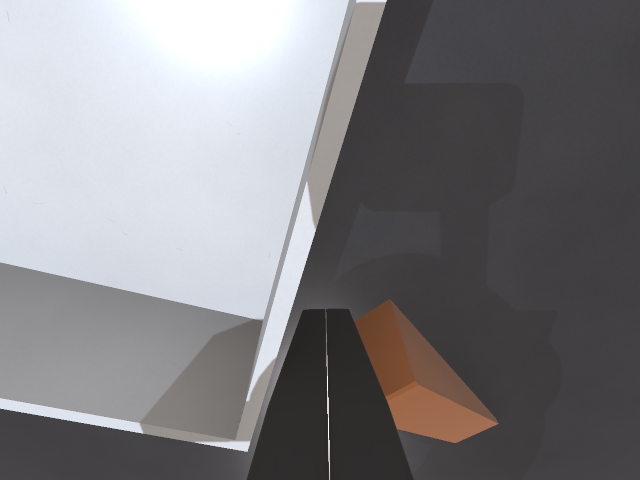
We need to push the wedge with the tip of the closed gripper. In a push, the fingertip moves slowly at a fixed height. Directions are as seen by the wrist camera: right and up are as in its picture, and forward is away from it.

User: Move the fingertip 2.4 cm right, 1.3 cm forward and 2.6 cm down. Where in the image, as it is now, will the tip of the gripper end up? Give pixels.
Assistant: (394, 383)

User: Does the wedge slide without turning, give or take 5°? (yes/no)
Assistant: yes

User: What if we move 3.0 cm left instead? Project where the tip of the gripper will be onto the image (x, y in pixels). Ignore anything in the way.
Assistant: (228, 314)

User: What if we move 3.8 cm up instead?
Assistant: (325, 188)

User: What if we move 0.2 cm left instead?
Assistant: (320, 314)

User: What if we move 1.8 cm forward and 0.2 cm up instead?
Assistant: (325, 296)

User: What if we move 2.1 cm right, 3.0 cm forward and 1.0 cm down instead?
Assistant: (378, 322)

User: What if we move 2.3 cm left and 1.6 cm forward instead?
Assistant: (258, 304)

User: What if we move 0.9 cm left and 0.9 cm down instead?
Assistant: (297, 344)
